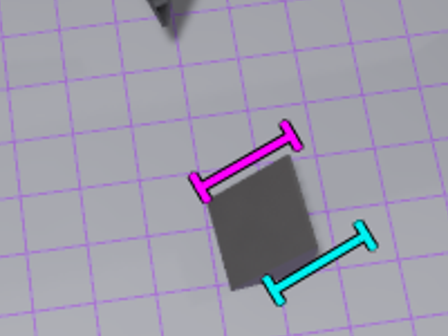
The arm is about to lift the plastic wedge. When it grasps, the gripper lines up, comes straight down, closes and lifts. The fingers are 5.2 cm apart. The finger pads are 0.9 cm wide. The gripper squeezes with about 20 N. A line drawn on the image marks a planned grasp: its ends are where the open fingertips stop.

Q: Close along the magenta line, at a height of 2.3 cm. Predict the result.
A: The fingers miss it, and close on air.
